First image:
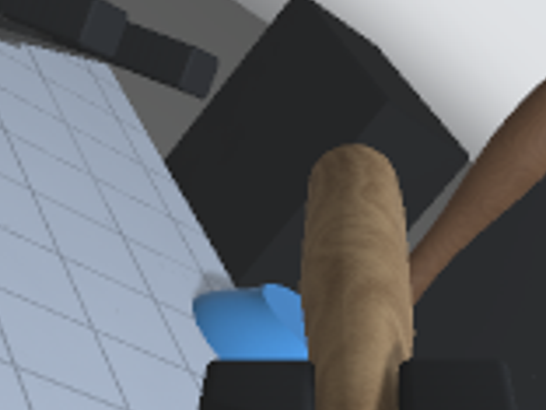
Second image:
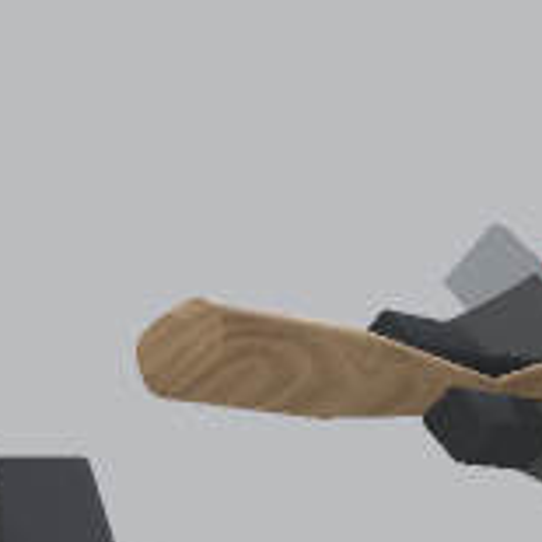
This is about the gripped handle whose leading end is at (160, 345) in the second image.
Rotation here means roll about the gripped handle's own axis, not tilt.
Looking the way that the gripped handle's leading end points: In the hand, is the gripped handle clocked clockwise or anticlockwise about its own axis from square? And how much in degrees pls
13° anticlockwise
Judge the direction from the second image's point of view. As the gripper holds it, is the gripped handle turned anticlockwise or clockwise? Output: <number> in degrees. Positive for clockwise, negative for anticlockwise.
13
